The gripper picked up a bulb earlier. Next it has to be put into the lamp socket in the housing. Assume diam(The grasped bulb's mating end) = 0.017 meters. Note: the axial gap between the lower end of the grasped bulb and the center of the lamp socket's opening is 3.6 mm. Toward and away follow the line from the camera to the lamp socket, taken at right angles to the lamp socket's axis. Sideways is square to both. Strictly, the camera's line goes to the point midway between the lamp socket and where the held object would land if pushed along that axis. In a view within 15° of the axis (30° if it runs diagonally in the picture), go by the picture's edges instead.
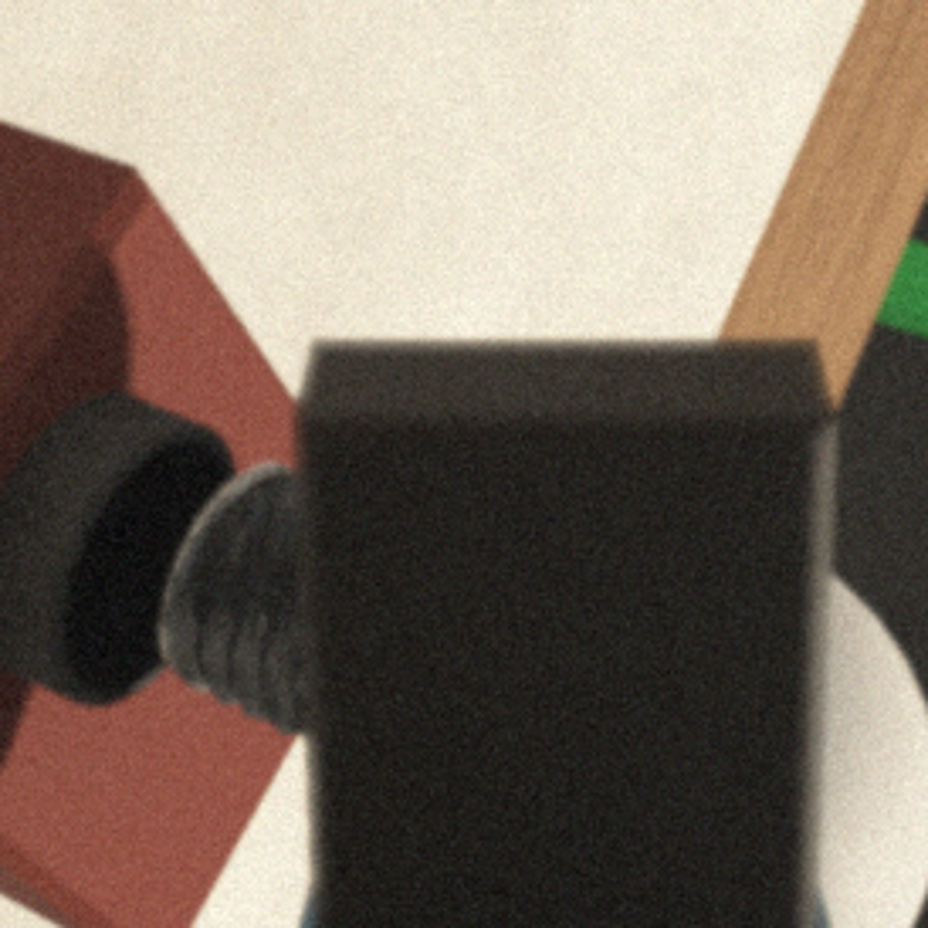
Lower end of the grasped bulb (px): [230, 568]
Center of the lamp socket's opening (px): [152, 566]
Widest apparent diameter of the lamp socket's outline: 270 px
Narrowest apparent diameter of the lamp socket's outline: 136 px
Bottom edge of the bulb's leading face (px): [181, 670]
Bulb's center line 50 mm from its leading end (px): [868, 872]
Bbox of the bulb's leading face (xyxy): [160, 466, 294, 672]
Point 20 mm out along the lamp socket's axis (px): [384, 669]
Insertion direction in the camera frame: [-0.86, -0.22, 0.46]
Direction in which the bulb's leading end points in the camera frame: [-0.86, -0.26, 0.45]
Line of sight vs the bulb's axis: 61°
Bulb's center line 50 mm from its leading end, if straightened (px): [871, 850]
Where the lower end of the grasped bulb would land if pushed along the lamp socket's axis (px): [191, 551]
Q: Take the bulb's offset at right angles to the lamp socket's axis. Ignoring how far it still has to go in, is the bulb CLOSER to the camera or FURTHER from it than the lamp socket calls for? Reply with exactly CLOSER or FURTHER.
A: FURTHER
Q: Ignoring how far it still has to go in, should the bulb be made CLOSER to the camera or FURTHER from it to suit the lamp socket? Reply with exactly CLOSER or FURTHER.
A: CLOSER
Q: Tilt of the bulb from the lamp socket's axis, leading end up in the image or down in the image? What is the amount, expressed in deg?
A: Up, 1°
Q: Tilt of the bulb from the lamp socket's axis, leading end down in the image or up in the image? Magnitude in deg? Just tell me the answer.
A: Up, 1°
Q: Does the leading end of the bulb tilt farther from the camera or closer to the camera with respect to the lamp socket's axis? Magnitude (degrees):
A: Closer, 1°
